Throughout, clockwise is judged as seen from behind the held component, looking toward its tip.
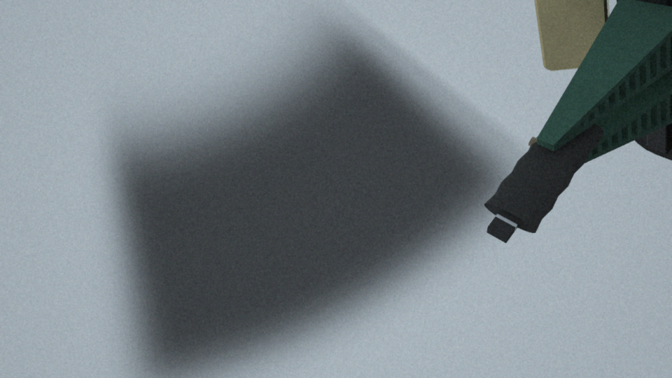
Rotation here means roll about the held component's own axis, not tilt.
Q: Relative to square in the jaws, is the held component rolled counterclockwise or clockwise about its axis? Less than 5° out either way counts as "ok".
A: Counterclockwise
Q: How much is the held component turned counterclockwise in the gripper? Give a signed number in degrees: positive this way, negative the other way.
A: +17.7
